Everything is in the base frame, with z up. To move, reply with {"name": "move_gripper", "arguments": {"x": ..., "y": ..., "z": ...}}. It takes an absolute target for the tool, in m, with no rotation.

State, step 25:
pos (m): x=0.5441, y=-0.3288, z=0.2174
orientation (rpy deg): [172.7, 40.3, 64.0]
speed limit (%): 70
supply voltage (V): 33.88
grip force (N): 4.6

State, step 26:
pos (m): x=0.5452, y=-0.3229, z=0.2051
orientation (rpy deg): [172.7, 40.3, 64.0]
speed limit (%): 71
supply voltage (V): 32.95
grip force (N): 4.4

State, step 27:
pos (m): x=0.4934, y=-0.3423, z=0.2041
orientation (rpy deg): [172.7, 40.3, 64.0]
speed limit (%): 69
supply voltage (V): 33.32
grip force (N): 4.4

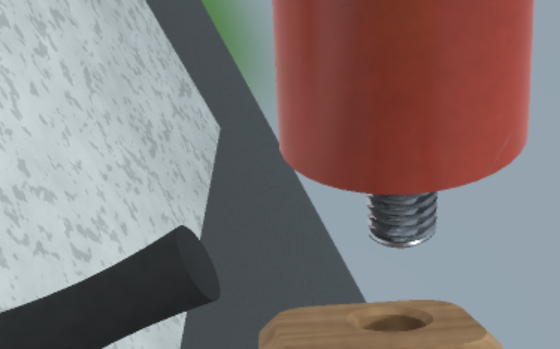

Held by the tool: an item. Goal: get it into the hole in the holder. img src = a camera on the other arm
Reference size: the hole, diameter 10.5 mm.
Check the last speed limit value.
69%
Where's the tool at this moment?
x=0.4934, y=-0.3423, z=0.2041
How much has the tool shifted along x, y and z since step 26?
x=-0.0518, y=-0.0194, z=-0.0010
